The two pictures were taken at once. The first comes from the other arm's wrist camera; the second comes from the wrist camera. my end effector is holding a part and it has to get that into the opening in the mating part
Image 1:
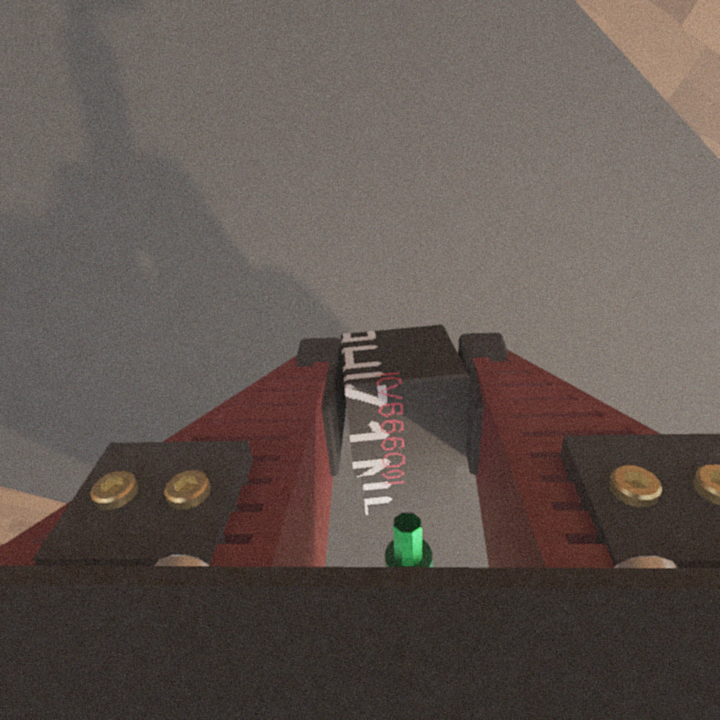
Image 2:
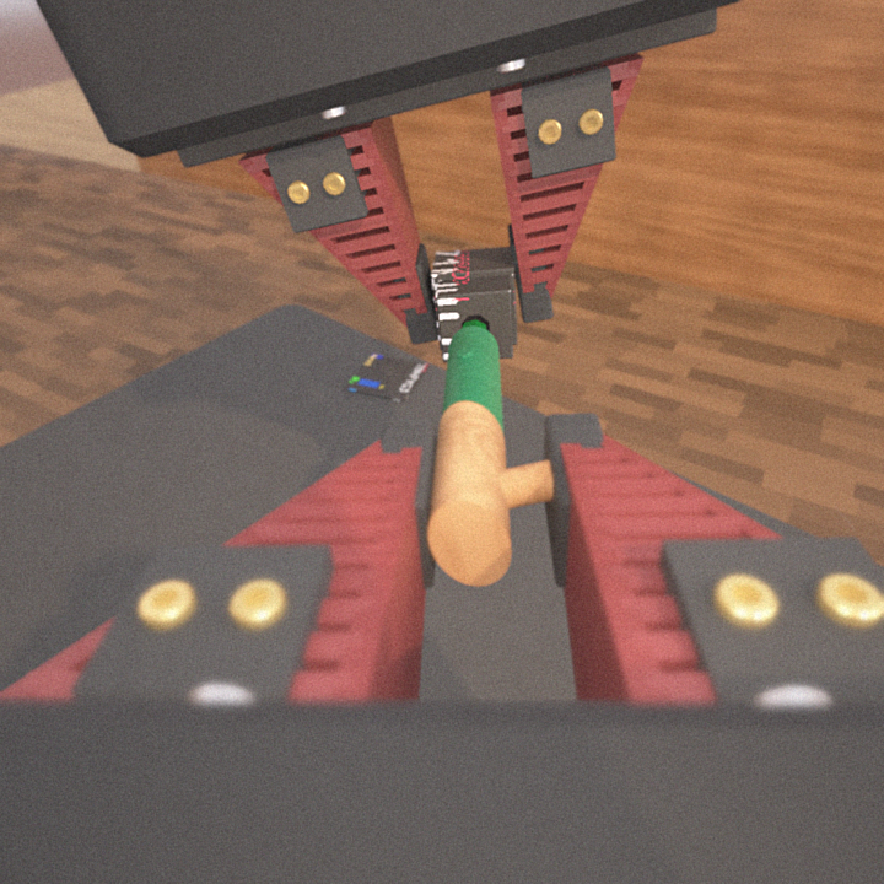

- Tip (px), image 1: x=407, y=522
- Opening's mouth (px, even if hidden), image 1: x=404, y=480
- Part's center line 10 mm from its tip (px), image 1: x=408, y=556
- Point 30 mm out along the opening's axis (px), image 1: x=408, y=580
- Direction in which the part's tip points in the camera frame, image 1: [-0.07, -0.88, -0.48]
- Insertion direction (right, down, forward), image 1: [-0.07, -0.88, -0.48]
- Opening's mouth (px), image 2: x=475, y=328
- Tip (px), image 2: x=474, y=332
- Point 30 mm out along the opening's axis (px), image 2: x=474, y=390
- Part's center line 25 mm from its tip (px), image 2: x=473, y=386
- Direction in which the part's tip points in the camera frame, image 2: [0.05, -0.55, 0.84]
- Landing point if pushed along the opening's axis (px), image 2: x=474, y=317
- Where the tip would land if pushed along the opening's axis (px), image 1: x=406, y=490
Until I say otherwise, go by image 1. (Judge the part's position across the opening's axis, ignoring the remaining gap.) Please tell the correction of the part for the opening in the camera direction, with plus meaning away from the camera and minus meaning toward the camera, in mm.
+2.8 mm
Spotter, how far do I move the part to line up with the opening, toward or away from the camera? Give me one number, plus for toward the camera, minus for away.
-2.8 mm
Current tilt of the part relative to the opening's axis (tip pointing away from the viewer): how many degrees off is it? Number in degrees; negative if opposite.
0
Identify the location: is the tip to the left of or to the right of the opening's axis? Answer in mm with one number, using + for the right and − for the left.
0.3
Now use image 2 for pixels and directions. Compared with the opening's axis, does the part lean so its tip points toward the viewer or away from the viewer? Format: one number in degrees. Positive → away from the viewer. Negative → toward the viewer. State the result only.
0
